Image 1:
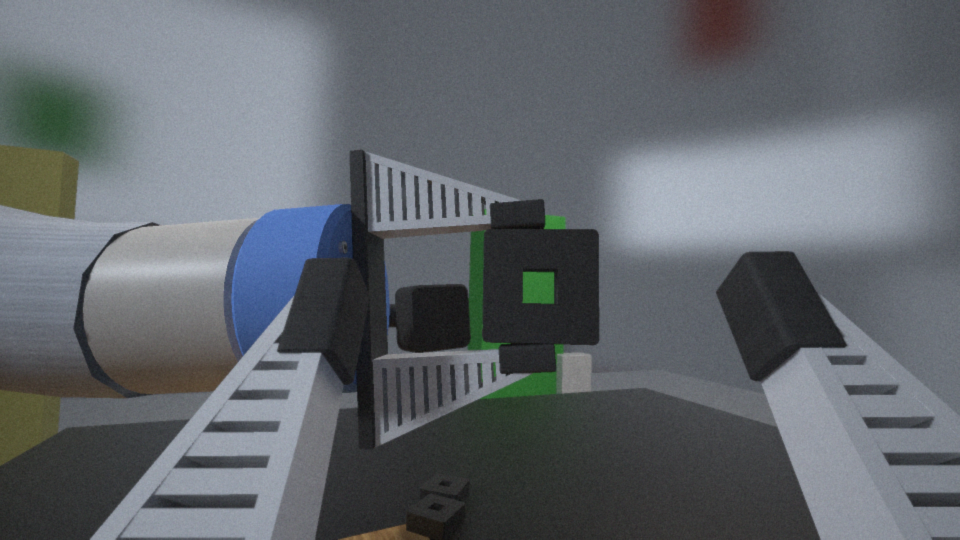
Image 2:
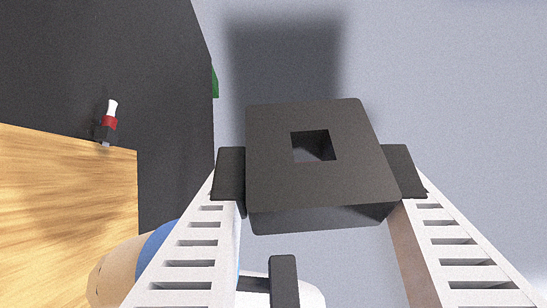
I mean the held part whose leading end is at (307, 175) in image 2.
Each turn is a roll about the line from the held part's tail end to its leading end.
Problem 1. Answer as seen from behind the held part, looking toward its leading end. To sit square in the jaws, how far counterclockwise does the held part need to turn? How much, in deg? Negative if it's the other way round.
-4
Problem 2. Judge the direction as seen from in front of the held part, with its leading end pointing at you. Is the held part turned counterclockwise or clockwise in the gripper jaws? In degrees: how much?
4° clockwise
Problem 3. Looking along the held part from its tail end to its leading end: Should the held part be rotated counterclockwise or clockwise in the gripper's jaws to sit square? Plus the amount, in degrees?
4° clockwise
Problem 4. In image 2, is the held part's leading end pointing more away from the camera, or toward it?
Away
